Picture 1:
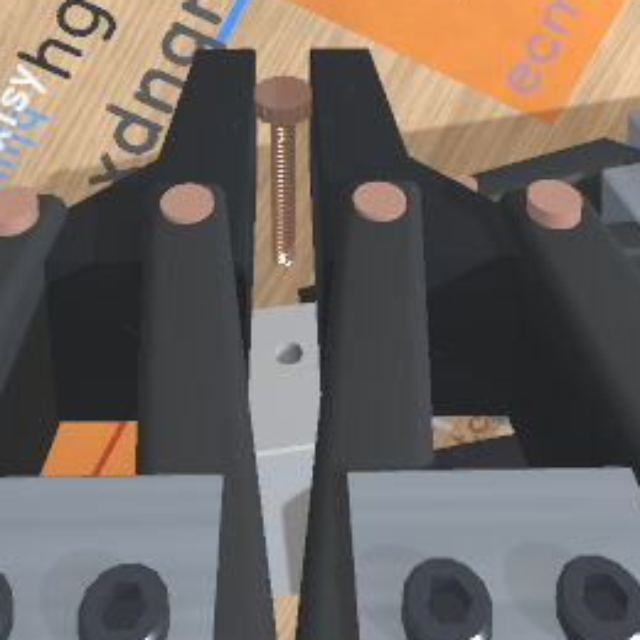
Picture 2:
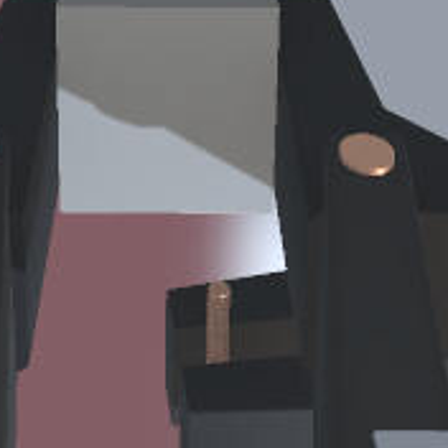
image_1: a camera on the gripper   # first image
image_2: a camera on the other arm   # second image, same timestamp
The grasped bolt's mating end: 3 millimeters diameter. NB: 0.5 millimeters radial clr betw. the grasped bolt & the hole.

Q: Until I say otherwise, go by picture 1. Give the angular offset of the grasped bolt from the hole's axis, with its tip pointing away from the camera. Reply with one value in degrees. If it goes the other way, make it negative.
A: 0.0
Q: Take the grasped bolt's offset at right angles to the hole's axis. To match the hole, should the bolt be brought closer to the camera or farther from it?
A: Farther
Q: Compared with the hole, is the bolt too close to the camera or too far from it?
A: Too close
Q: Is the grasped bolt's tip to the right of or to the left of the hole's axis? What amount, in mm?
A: 0.5 mm left
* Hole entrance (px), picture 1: (288, 353)
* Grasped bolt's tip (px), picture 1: (283, 257)
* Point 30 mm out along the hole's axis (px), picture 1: (287, 167)
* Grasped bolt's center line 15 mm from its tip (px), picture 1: (283, 150)
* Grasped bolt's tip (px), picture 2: (219, 288)
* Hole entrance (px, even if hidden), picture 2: (144, 129)
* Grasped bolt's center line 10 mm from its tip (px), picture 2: (217, 351)
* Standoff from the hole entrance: 24.7 mm
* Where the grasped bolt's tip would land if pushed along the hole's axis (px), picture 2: (222, 121)
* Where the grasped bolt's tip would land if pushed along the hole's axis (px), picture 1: (284, 417)
